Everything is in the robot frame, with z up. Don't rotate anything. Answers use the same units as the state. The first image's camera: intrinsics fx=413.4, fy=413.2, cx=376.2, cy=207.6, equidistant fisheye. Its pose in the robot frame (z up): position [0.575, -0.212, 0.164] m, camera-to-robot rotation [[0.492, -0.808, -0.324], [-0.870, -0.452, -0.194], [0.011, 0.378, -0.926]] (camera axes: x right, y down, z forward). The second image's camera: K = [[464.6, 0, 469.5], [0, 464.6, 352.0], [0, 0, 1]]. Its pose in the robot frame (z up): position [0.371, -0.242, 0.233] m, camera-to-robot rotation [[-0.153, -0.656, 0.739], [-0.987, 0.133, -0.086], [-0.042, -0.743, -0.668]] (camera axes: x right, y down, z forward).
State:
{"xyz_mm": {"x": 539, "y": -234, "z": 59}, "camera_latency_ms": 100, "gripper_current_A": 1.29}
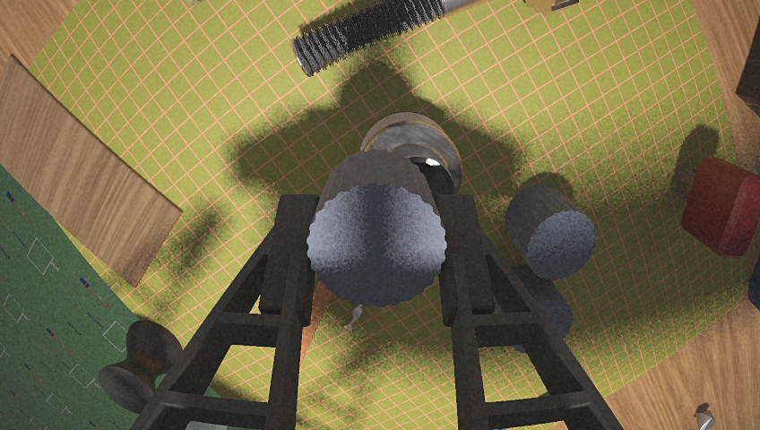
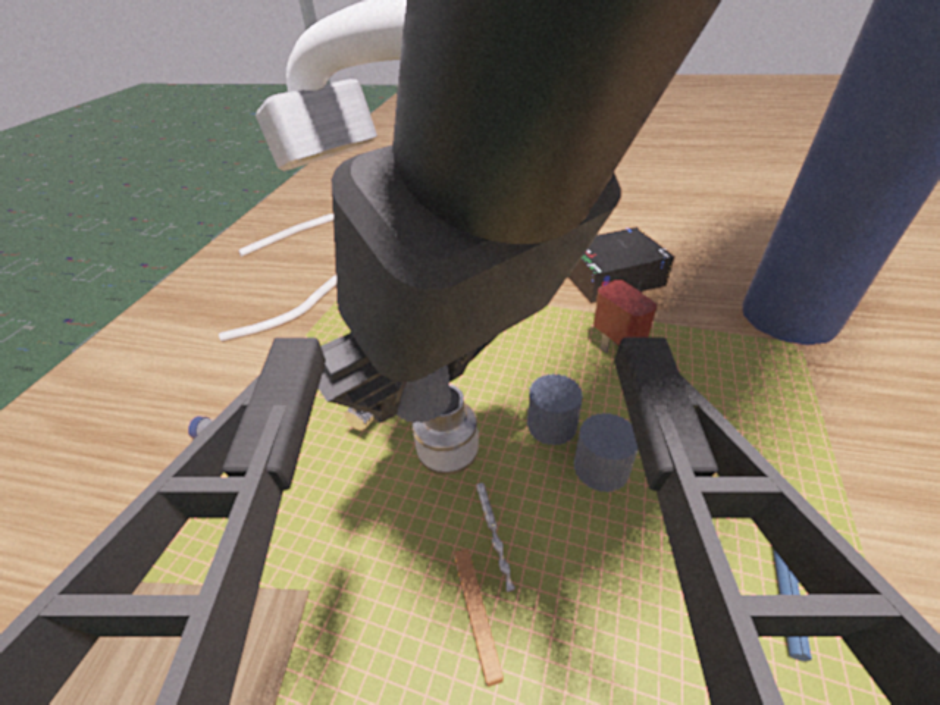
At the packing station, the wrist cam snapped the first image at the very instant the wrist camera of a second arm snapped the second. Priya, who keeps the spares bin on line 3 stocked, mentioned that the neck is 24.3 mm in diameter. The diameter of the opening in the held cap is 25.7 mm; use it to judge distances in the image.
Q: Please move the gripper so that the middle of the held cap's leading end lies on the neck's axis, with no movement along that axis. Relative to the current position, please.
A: {"x": 6, "y": -11, "z": 0}

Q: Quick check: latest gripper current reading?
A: 1.29 A
